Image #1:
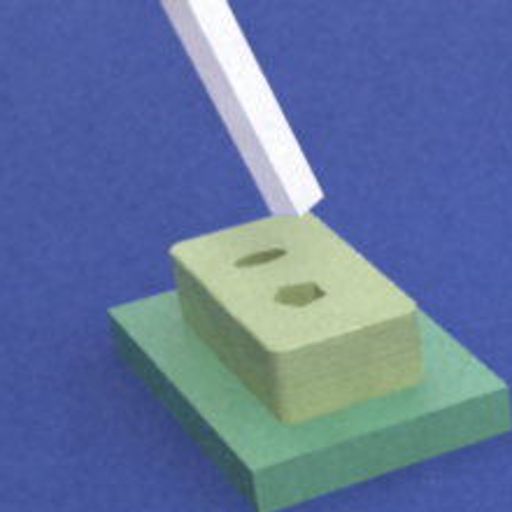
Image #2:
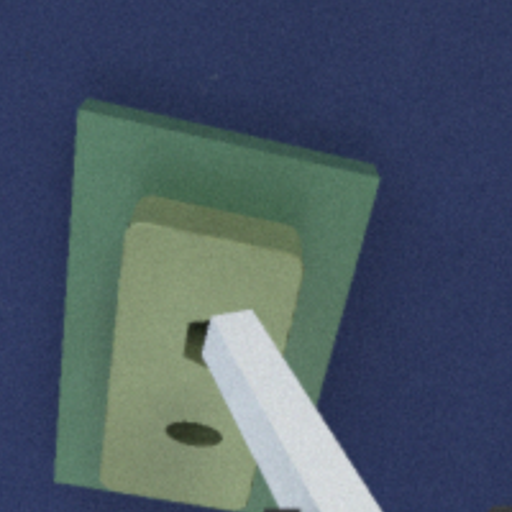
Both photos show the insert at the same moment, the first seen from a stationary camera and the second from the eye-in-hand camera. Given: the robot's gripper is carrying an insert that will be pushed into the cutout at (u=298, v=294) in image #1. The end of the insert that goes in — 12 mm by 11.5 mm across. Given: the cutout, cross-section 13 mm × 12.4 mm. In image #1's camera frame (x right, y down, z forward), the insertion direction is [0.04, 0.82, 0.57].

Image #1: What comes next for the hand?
Swing the insert's rear end 17° to the right and 5° away from the viewer, pivoting on its tip. Turn it 3° anticlockwise, as seen from its rear end. Shift the insert 3 mm to the left and 16 mm away from the viewer. Then guide it straight in.
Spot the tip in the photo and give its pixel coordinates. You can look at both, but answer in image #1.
(299, 204)
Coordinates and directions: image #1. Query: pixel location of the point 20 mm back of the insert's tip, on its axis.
(261, 130)
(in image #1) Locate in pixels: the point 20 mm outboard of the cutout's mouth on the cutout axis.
(287, 217)
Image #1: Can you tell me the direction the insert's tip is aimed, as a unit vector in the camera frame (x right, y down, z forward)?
[0.30, 0.70, 0.65]
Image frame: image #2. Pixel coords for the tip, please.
(232, 336)
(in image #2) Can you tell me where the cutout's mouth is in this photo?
(210, 344)
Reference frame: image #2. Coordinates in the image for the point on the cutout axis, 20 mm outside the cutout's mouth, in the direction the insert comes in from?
(206, 386)
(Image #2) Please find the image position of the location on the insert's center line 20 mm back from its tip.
(264, 394)
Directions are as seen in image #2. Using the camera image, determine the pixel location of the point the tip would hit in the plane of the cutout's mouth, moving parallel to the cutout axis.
(235, 276)
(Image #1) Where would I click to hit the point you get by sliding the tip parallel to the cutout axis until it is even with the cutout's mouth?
(316, 323)
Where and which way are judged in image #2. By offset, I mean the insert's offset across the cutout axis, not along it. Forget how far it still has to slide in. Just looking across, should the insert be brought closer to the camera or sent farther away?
farther away
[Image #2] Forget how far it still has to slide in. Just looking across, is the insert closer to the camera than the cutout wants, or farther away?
closer
